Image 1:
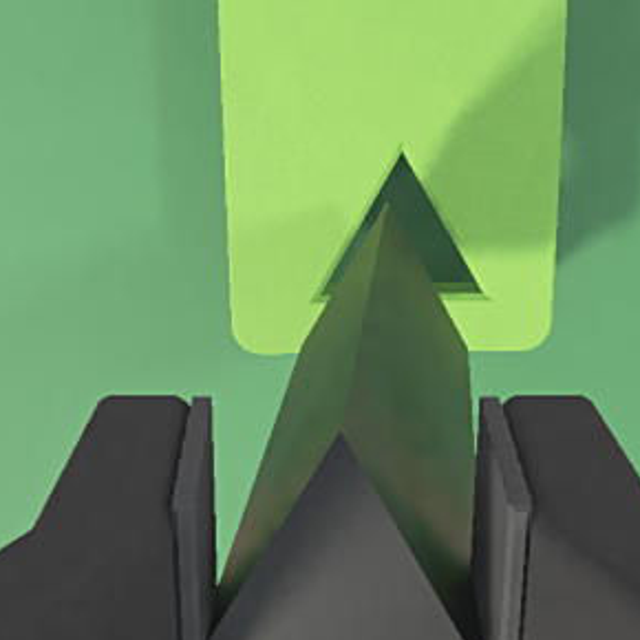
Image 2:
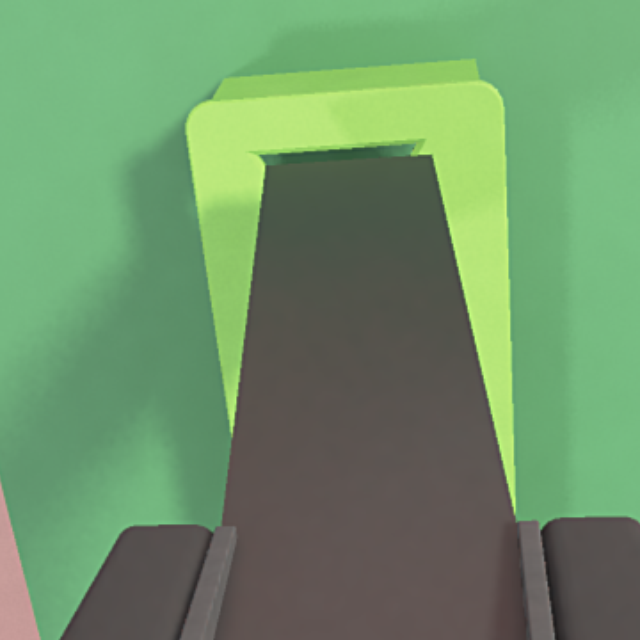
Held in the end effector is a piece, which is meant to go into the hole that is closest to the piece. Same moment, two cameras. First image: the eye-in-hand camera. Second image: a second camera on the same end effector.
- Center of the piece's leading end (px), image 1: [385, 298]
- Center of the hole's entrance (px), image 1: [401, 249]
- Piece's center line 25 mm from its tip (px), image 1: [379, 337]
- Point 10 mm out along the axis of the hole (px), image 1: [403, 264]
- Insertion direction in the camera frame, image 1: [0.02, -0.41, 0.91]
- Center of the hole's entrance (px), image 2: [340, 195]
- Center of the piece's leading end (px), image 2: [351, 205]
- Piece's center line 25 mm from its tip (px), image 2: [355, 269]
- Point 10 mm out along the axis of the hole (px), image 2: [337, 214]
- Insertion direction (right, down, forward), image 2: [0.04, -0.46, 0.89]
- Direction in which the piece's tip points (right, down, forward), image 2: [-0.02, -0.50, 0.86]
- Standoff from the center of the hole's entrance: 17.0 mm
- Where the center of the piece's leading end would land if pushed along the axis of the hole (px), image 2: [356, 173]
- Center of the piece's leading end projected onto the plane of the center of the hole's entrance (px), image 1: [383, 271]
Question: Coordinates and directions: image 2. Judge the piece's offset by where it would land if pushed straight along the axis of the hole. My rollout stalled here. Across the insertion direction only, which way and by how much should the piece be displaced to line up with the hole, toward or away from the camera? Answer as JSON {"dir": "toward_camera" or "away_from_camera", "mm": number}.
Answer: {"dir": "away_from_camera", "mm": 4.3}
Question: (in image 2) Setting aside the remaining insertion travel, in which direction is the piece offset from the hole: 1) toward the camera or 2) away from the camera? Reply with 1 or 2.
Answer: 1
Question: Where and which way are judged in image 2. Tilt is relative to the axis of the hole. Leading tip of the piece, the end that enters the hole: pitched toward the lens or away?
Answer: Toward the lens
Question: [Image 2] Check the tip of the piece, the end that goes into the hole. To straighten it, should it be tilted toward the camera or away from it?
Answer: Away from it
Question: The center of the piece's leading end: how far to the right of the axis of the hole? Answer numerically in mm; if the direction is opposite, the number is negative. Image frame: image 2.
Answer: +2.2
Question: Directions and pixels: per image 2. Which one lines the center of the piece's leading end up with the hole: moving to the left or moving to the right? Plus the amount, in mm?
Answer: 2.2 mm left
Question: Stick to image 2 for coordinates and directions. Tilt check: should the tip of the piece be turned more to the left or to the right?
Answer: right
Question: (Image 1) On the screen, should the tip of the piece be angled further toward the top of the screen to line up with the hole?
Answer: Yes
